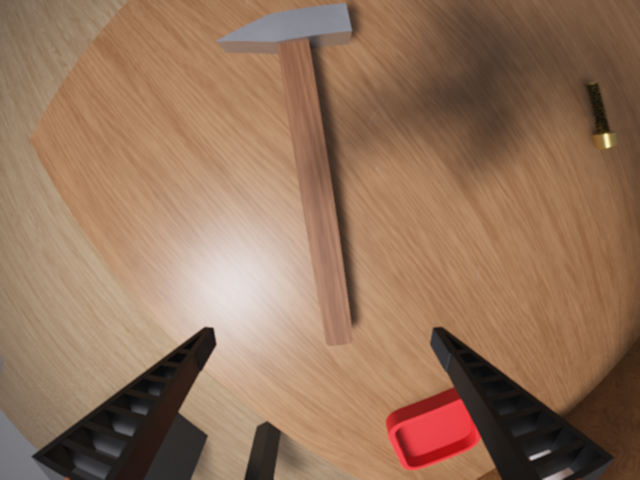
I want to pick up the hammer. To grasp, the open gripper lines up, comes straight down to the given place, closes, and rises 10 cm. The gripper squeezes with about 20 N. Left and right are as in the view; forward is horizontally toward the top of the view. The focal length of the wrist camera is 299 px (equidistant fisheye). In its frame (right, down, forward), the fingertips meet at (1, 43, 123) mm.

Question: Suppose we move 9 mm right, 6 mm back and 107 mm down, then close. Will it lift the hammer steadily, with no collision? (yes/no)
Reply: no
